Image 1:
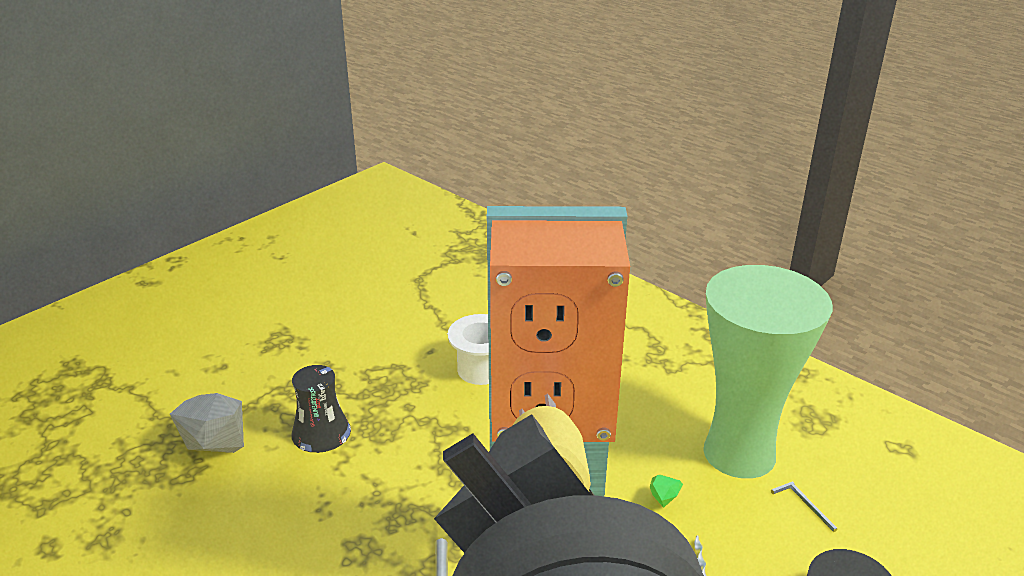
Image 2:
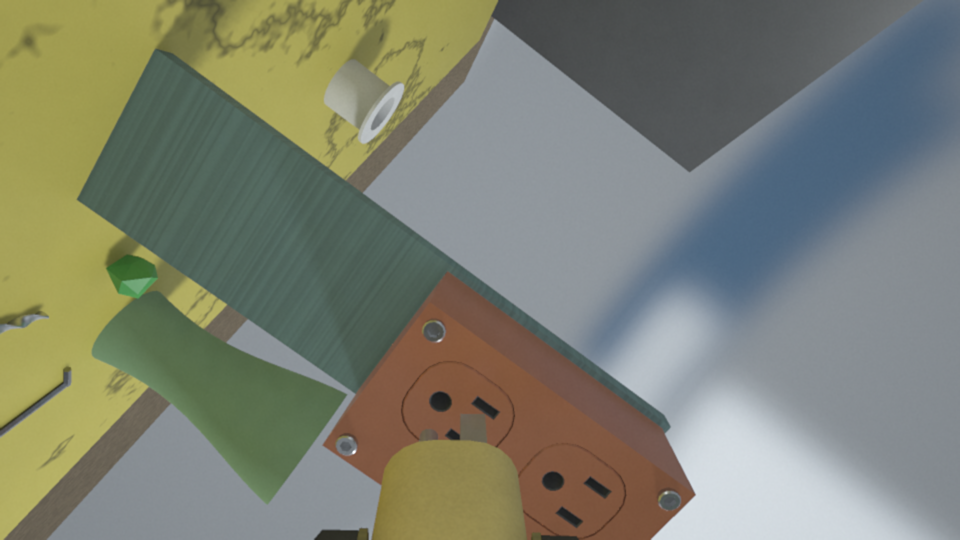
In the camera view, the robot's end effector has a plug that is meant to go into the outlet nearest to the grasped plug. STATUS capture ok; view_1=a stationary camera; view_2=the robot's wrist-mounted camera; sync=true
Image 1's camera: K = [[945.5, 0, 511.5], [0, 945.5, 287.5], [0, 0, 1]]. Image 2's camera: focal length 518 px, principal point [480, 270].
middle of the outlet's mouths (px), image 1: [542, 398]
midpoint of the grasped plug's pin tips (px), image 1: [543, 415]
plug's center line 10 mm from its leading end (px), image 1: [545, 428]
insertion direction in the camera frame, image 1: [0.00, -0.55, 0.83]
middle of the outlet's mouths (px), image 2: [457, 413]
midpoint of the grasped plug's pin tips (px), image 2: [451, 435]
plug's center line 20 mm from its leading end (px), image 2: [450, 493]
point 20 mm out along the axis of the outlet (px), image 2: [448, 454]
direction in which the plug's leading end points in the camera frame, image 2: [-0.04, -0.35, 0.93]
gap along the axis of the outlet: 11 mm
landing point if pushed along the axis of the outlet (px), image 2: [456, 414]
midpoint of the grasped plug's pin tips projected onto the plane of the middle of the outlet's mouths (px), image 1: [543, 398]

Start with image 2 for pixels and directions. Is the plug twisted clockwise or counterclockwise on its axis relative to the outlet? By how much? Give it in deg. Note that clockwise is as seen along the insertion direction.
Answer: 33.4 degrees counterclockwise

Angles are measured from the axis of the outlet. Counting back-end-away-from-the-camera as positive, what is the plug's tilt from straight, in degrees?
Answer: 6.1 degrees

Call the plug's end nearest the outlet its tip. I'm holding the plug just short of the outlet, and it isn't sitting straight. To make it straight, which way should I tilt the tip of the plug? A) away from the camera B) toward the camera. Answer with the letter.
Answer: A

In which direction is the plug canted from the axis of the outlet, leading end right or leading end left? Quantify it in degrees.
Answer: 7.6 degrees left

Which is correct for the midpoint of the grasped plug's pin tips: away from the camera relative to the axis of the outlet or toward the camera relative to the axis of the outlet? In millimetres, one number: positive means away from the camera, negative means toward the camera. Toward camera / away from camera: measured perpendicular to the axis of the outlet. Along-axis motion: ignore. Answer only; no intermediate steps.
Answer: 0

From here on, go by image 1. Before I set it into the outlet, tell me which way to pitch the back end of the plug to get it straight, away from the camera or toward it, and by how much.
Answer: Away from the camera by 9.3°
